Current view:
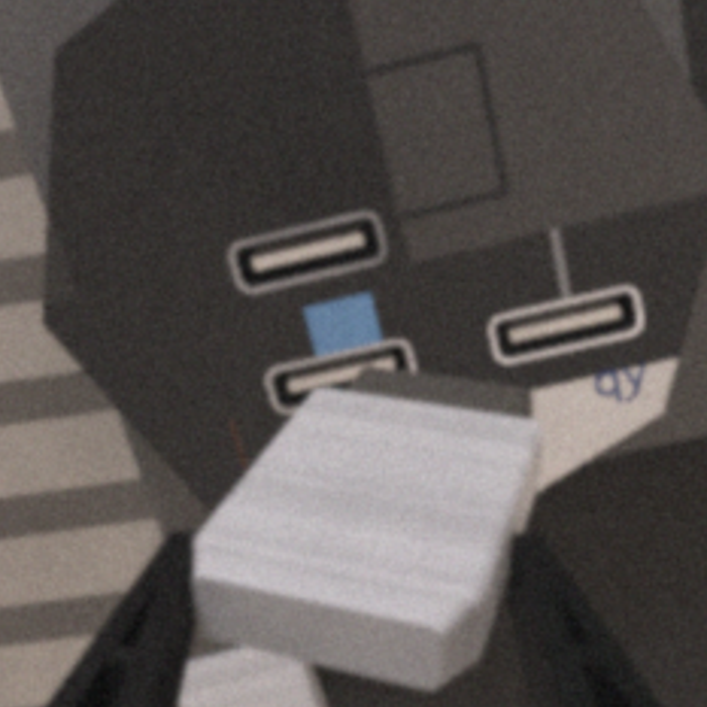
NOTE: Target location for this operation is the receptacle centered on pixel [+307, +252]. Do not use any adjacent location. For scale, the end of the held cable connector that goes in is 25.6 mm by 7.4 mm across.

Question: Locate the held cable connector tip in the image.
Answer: (443, 398)

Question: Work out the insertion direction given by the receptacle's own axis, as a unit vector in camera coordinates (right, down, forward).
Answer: [0.00, -0.35, 0.94]

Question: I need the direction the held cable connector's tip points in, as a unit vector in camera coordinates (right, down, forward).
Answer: [0.32, -0.43, 0.84]

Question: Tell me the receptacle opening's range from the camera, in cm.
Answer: 18.4 cm

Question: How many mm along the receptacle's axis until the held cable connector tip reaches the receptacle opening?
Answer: Unclear from nearly end-on: roughly 39 to 59 mm. A look from the side would help.

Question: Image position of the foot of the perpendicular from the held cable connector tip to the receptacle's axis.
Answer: (292, 329)

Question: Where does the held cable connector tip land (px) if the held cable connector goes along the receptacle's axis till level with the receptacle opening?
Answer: (425, 308)

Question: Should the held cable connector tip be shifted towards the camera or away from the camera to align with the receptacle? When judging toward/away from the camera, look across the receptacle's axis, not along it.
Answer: towards

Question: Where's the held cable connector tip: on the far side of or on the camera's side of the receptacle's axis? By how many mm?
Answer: 11.0 mm to the far side

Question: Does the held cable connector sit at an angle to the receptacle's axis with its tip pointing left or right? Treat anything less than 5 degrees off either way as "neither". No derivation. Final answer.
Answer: right

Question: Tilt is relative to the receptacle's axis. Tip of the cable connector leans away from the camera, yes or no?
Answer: No

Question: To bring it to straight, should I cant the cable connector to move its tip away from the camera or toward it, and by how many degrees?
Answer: Tip away from the camera, 6°

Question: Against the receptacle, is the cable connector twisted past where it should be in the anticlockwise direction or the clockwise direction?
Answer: clockwise

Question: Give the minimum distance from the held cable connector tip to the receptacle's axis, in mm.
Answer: 24.0
